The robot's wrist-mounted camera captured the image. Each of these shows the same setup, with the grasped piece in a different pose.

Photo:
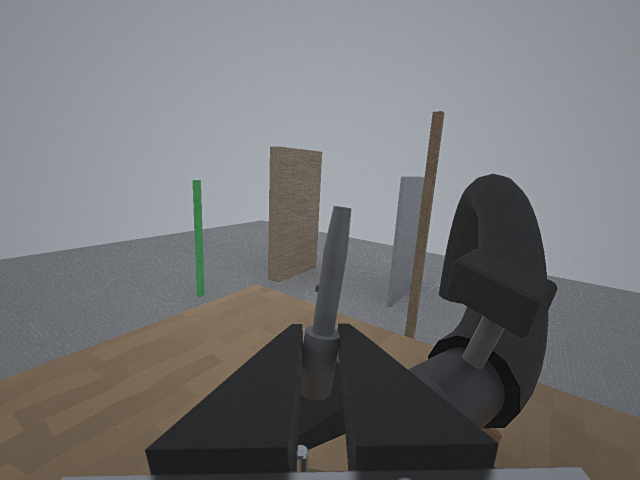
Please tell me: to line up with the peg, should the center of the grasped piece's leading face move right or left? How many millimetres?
Left, 4.0 mm
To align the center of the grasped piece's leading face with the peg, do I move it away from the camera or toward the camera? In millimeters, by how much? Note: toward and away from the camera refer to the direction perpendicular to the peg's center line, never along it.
Toward, 2.2 mm
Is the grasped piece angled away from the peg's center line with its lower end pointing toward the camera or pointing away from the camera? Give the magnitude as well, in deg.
Toward, 7°
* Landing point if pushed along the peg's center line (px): (310, 446)
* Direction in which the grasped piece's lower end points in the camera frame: [-0.15, 0.98, 0.10]

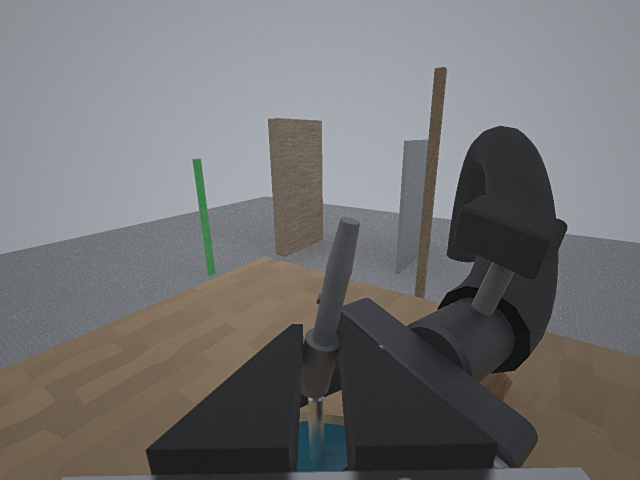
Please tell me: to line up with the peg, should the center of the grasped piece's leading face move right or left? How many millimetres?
Right, 1.4 mm
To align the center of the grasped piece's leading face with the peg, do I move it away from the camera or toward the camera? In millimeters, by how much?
Away, 0.9 mm
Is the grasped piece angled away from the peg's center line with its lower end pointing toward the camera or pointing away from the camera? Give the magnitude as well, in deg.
Away, 4°
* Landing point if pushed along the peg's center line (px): (312, 396)
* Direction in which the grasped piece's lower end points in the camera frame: [-0.18, 0.91, 0.37]

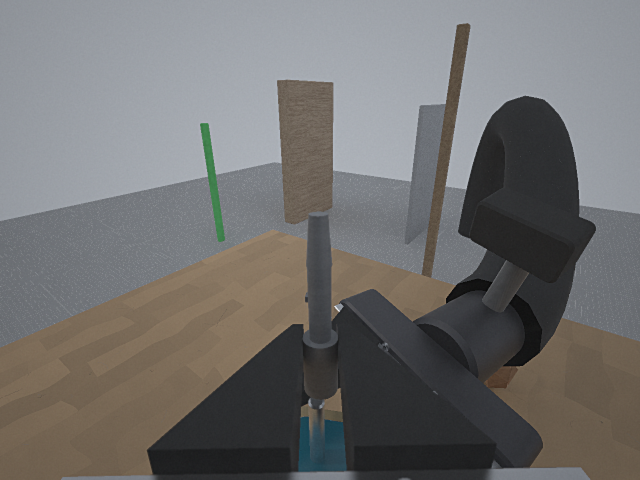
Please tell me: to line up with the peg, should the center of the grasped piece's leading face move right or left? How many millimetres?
Left, 2.0 mm
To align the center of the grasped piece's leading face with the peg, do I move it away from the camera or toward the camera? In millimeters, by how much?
Toward, 1.4 mm
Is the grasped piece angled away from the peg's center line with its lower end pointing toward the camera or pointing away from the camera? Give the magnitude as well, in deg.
Toward, 6°
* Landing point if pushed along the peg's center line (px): (321, 397)
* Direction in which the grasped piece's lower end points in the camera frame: [0.01, 0.95, 0.31]

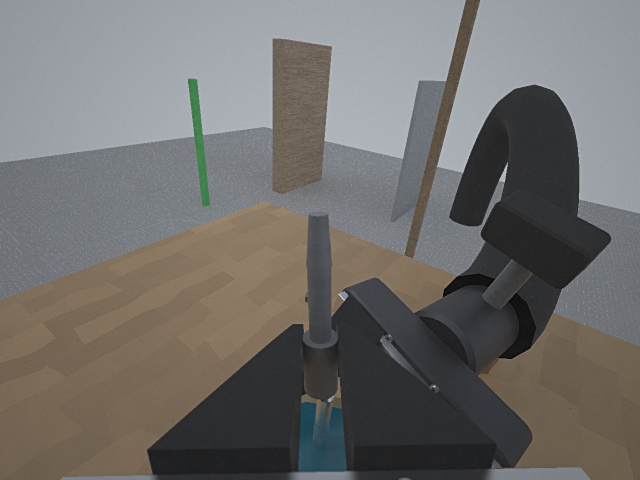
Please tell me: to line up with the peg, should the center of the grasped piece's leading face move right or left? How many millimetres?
Right, 2.4 mm
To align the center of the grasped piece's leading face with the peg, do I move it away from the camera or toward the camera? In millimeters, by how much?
Away, 0.4 mm
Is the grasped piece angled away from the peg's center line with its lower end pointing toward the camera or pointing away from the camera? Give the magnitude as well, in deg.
Toward, 11°
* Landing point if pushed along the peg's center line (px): (320, 393)
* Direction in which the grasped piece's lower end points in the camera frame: [0.01, 0.95, 0.31]

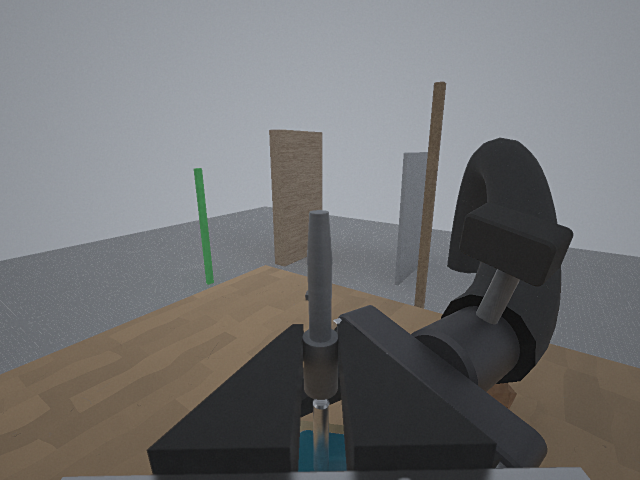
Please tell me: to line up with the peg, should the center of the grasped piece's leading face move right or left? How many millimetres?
0.0 mm
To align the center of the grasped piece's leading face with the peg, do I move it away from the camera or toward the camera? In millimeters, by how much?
0.0 mm
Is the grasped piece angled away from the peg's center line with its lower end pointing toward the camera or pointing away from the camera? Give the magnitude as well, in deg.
0°
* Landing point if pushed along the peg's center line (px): (321, 401)
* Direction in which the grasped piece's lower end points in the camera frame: [0.01, 0.96, 0.28]

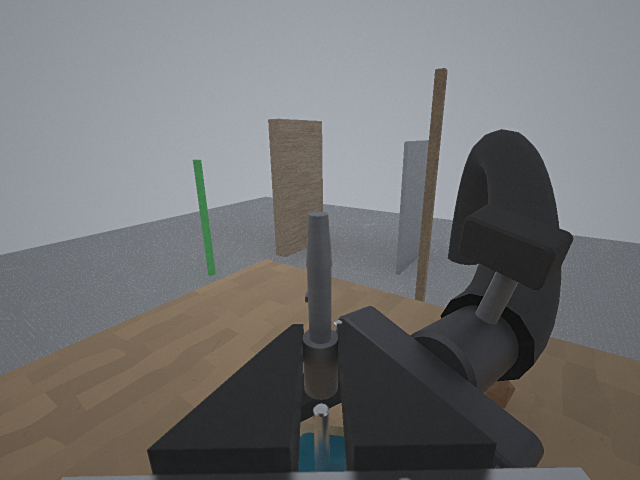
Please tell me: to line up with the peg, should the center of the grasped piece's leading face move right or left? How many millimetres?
0.0 mm
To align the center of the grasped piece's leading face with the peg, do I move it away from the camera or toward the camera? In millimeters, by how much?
0.0 mm
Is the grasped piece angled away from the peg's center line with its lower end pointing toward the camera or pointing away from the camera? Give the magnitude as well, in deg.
0°
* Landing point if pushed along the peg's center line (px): (321, 408)
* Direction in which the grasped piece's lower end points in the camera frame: [0.01, 0.95, 0.31]
